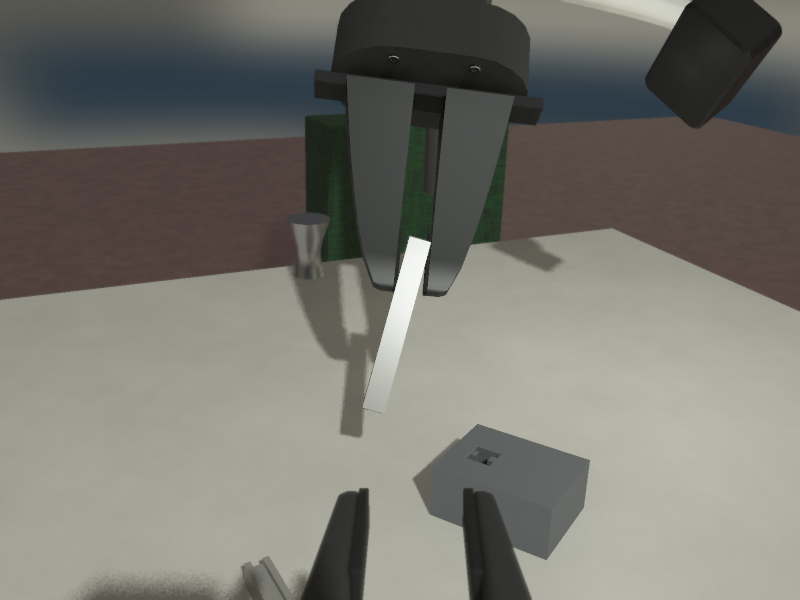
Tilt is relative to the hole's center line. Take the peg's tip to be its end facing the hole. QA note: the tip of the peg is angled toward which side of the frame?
Left
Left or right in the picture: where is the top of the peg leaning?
Right
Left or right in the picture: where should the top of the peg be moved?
Left
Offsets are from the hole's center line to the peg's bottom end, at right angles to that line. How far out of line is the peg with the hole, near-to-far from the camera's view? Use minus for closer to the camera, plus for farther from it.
+9.0 mm
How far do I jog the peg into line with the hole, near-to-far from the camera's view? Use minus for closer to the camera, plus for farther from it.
-9.0 mm
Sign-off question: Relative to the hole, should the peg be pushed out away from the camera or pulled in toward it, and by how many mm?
In toward the camera, 9.0 mm
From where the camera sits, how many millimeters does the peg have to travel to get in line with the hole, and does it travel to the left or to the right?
43.7 mm, to the right
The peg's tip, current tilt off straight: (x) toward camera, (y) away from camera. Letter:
x
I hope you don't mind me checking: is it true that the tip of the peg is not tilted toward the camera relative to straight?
No
